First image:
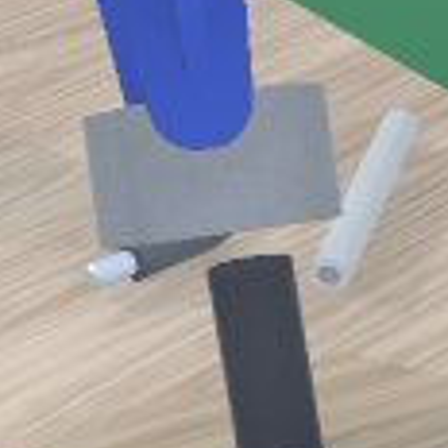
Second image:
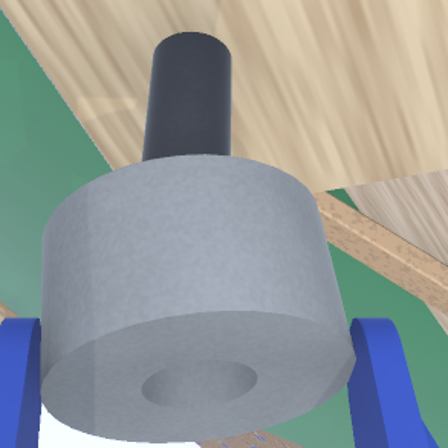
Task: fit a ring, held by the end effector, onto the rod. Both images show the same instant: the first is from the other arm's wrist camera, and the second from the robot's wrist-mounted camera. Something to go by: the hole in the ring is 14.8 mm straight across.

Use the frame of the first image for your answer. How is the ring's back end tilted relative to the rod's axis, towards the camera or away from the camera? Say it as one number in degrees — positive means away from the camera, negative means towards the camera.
+9
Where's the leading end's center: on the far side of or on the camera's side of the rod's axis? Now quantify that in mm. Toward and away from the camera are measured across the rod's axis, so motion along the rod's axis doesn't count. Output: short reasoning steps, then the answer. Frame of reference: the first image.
The first image: leading end at (220, 232), rod at (249, 264)
The second image: leading end at (181, 235), rod at (182, 215)
Let g be the gap along the axis, d the offset away from the first image's camera, and s the offset to the right in the first image
s ≈ -3.7 mm
In the first image it looks 5.8 mm out along the axis: 0.98 g + 0.2 d = 5.8
In the second image it looks 0.1 mm across the axis (right is positive): 1.0 d - 0.1 s = 0.1
Solving: g = 6.0 mm, d = -0.3 mm
Answer: 0.3 mm to the camera's side
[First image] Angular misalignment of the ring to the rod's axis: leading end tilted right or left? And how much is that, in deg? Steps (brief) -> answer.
Leading end at (220, 232)
10 mm back along its center line: (212, 171)
If it were straight, that would be at (210, 172)
The difference has a component of 1.7 px right
At about 6.2 px/mm, that's 1.7 / 6.2 = 0.3 mm
Its back end leans asin(0.3 / 10) = 2° that way, so its leading end points left
Answer: 2 degrees left
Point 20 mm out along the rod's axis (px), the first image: (228, 144)
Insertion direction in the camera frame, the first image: [0.18, 0.97, 0.16]
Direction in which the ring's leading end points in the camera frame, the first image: [0.14, 0.99, 0.00]
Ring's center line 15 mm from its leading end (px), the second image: (193, 336)
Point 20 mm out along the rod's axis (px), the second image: (175, 340)
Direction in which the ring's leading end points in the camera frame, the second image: [-0.09, -0.71, 0.70]
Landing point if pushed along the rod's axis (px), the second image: (184, 201)
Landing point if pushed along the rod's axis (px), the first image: (227, 268)
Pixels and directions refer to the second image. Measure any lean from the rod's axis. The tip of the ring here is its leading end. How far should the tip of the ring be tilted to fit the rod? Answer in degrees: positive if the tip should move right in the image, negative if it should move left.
+9°
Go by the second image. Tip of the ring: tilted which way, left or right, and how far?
9° to the left
